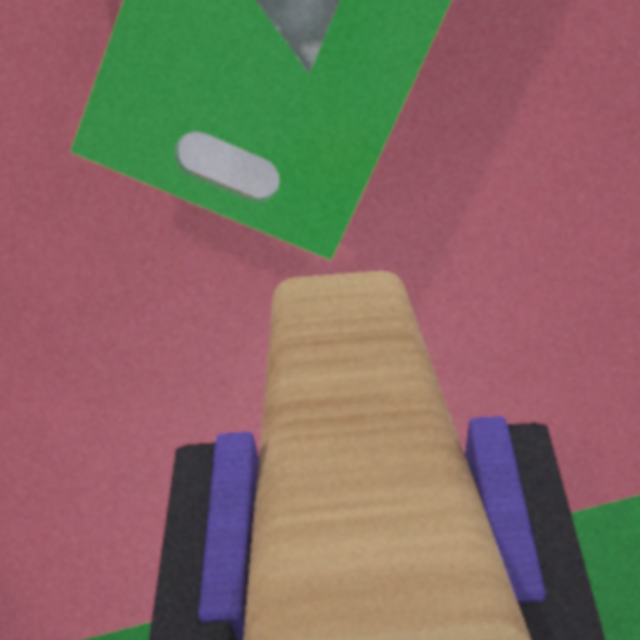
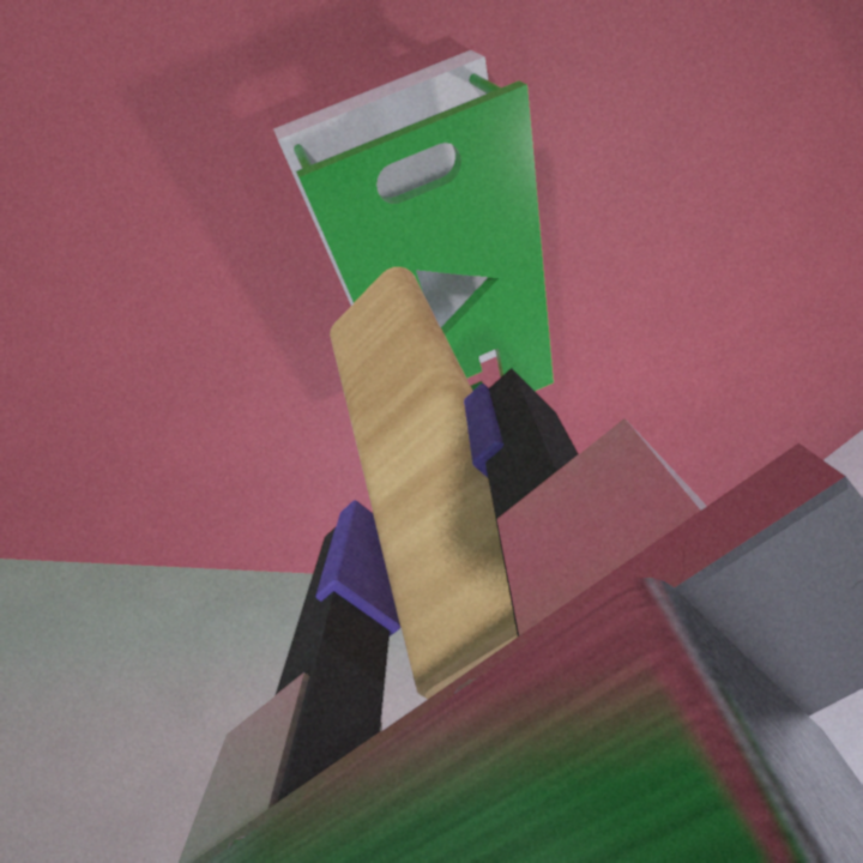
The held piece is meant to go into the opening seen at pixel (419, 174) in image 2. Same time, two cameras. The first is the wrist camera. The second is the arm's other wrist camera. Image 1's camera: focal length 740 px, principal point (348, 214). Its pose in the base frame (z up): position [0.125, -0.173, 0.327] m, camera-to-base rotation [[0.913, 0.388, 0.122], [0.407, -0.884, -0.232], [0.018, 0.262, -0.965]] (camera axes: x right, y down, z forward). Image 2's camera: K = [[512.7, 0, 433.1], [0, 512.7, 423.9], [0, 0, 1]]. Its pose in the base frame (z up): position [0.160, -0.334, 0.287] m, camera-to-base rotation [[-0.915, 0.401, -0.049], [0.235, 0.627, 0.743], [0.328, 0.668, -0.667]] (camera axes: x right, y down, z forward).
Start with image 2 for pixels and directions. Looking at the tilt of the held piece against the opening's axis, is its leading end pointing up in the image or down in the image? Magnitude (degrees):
0°
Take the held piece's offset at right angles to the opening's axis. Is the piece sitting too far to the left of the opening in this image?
Yes
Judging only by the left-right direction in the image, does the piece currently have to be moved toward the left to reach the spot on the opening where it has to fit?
No
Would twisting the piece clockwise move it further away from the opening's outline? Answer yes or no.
No
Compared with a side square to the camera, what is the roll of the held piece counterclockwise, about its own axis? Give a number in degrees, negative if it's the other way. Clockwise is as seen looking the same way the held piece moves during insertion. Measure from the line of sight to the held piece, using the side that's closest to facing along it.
29
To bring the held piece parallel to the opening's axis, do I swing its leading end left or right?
left
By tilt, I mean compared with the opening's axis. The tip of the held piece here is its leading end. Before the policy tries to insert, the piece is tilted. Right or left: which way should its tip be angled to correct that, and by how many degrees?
Left, 3 degrees
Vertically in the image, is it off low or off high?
Low
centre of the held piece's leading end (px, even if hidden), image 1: (338, 295)
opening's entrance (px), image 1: (226, 168)
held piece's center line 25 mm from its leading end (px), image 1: (344, 337)
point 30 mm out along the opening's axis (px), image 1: (213, 187)
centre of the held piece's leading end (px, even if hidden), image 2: (371, 308)
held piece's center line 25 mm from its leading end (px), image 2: (388, 353)
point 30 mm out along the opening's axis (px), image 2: (443, 200)
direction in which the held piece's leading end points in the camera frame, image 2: [-0.27, -0.68, 0.68]
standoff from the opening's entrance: 79.2 mm
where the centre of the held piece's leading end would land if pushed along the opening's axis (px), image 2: (325, 212)
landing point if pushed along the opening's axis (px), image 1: (337, 215)
